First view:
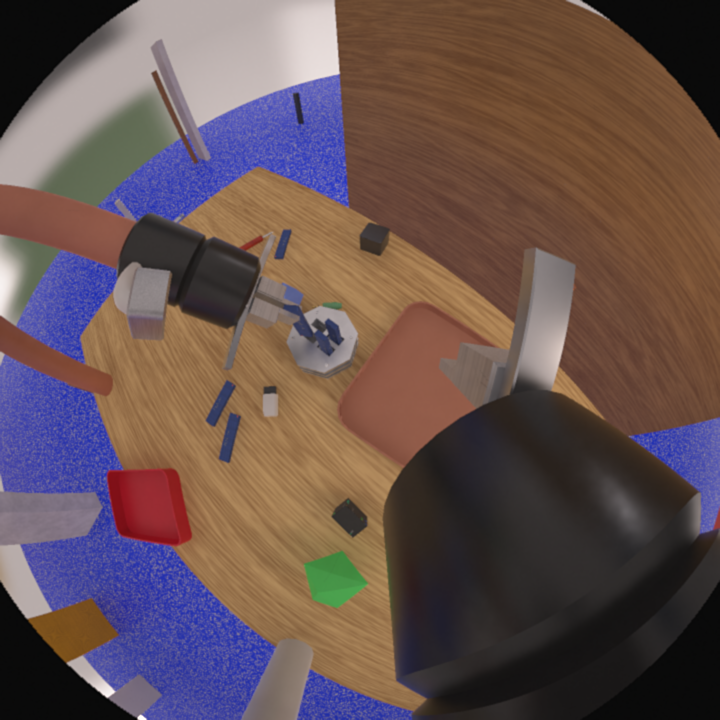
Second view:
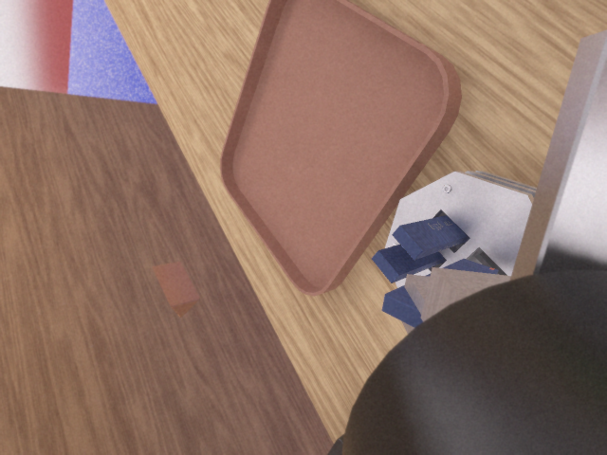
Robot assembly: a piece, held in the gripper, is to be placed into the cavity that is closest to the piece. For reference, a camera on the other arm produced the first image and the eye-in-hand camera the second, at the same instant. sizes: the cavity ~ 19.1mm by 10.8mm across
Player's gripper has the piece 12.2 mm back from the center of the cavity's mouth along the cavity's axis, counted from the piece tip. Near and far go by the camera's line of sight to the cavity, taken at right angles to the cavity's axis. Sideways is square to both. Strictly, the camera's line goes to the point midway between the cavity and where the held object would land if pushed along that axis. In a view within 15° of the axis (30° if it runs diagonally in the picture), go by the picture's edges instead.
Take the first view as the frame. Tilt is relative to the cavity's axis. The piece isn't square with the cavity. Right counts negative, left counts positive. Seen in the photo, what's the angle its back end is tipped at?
2°
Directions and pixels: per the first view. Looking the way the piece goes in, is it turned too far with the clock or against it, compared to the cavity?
Against it
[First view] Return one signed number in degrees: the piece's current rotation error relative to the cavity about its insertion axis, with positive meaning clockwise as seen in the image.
-30
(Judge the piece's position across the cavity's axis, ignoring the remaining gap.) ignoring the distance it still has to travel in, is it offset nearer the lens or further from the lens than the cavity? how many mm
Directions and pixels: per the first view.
nearer the lens, 2.1 mm
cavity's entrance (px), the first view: (310, 335)
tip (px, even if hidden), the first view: (306, 334)
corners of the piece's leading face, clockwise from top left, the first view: (301, 331), (313, 332), (312, 336), (300, 335)
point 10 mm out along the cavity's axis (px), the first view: (308, 332)
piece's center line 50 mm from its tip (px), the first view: (294, 313)
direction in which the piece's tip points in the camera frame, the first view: [0.05, 0.29, 0.95]
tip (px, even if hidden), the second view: (479, 270)
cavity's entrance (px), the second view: (486, 270)
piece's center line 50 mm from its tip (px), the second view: (422, 301)
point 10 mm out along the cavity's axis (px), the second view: (477, 275)
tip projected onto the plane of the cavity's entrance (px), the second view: (490, 264)
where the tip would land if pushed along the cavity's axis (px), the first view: (309, 338)
